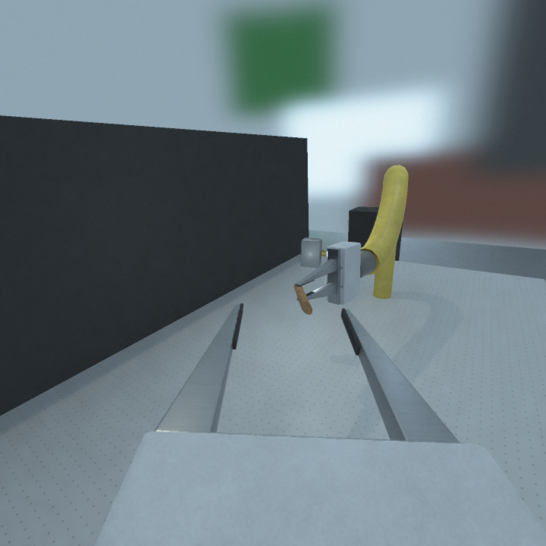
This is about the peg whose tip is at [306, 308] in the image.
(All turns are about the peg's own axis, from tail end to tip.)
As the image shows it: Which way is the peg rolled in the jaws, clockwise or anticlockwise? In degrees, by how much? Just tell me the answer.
Anticlockwise, 29.4°
